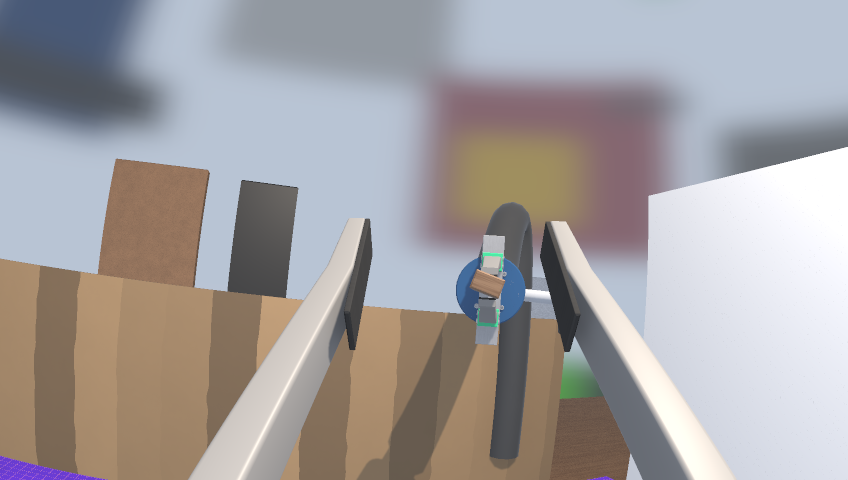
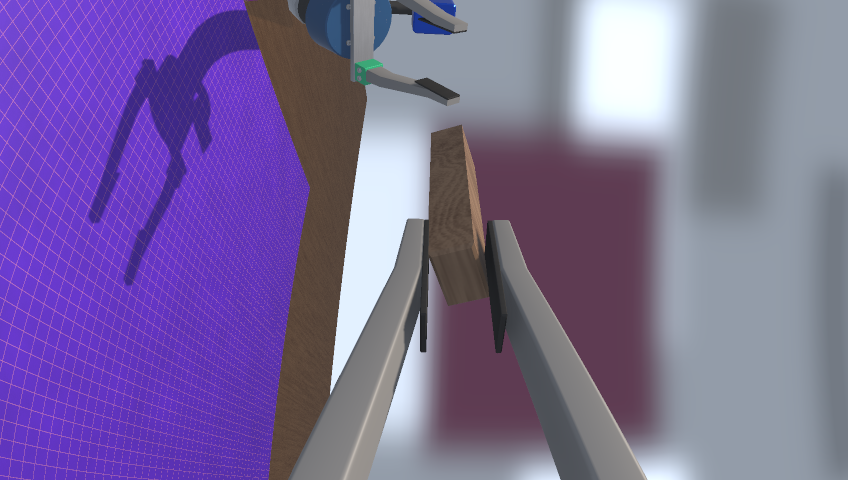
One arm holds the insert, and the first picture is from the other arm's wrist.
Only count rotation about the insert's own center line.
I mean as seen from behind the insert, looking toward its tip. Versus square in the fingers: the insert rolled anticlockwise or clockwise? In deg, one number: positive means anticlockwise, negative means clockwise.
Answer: 18

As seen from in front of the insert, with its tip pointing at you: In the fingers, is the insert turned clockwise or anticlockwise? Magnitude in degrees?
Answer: 18 deg clockwise
